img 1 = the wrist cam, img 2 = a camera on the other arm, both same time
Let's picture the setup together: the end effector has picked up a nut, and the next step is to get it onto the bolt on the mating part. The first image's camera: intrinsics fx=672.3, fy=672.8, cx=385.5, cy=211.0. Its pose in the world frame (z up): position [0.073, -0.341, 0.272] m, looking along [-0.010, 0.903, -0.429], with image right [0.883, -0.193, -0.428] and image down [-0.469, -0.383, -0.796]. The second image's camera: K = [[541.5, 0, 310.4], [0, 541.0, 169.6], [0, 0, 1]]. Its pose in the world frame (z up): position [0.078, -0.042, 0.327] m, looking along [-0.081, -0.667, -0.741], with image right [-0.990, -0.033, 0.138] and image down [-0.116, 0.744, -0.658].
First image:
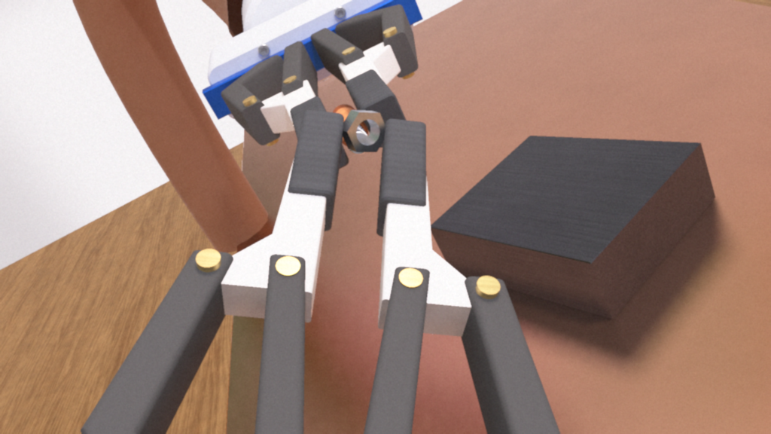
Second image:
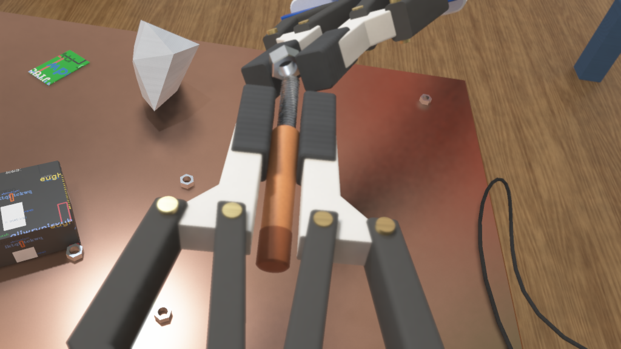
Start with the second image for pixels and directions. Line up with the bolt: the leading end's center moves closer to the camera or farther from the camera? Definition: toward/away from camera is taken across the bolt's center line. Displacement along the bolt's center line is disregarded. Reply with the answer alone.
Farther
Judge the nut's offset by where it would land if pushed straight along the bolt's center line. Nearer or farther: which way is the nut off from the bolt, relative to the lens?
Nearer
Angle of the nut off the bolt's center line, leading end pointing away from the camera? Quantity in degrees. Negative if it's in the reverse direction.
-11
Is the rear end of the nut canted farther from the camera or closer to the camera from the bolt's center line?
Farther
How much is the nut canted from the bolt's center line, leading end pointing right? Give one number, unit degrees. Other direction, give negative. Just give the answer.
+18
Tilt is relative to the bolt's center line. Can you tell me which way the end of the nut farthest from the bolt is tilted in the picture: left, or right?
Left
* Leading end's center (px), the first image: (359, 129)
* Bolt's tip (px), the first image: (358, 143)
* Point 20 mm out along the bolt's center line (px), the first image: (365, 155)
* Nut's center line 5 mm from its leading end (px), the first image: (368, 132)
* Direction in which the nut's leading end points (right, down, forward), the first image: [-0.46, -0.23, 0.86]
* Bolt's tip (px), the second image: (291, 80)
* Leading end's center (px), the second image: (287, 68)
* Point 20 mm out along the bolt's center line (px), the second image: (295, 36)
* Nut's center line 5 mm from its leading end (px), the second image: (283, 59)
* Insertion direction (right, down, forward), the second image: [-0.06, 0.85, -0.53]
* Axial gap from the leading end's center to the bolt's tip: 2.0 mm
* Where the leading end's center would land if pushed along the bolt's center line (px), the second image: (286, 73)
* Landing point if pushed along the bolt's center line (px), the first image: (358, 128)
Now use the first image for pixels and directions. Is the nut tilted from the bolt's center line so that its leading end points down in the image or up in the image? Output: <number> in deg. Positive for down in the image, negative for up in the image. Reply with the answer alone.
-1
